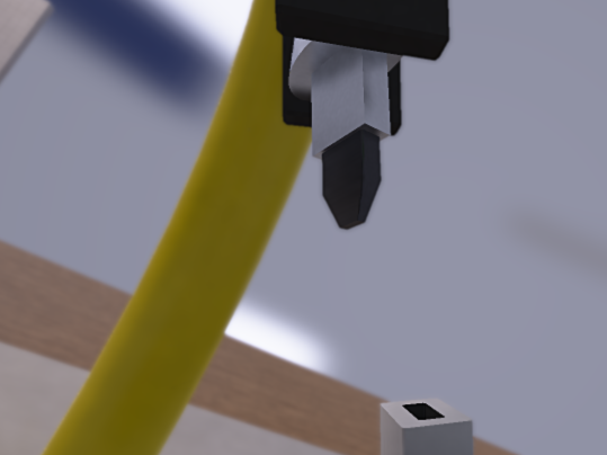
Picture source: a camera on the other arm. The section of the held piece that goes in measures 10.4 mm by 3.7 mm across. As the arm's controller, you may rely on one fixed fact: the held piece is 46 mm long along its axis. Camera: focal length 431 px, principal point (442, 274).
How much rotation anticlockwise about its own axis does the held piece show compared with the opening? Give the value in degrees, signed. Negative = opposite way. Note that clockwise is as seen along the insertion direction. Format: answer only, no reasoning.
31
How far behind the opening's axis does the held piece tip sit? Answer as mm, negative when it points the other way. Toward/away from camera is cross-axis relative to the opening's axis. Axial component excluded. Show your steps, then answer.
Tip at (352, 225), opening at (422, 410)
Gap along the axis ≈ 28.2 mm
Pushed straight in, it lands at (354, 418)
Its miss has a component of 3.4 px toward the viewer
Scale that way ≈ 1.6 px/mm
Offset = 3.4 / 1.6 = 2.1 mm
So: -2.1
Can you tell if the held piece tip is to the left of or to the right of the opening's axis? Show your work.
Tip at (352, 225), opening at (422, 410)
Gap along the axis ≈ 28.2 mm
Pushed straight in, it lands at (354, 418)
Its miss has a component of 68.1 px to the left
Scale that way ≈ 6.8 px/mm
Offset = 68.1 / 6.8 = 10.0 mm
So: Left
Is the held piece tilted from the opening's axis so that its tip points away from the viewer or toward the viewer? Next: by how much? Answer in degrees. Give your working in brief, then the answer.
If it were straight, the held piece would be seen about 101° from end-on
It's seen about 109° from end-on
Its rear end leans 109 - 101 = 8° away from the viewer, so its tip points toward the viewer
So: Toward, 8°
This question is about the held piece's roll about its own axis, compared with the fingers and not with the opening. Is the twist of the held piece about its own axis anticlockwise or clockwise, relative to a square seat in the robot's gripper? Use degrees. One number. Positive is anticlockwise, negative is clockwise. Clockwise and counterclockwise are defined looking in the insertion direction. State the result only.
31
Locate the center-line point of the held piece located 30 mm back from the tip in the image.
(347, 51)
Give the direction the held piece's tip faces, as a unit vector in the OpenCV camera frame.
[0.07, 0.98, -0.21]
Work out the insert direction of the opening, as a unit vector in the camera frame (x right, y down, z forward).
[0.03, 1.00, -0.08]
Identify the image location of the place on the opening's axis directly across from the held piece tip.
(417, 227)
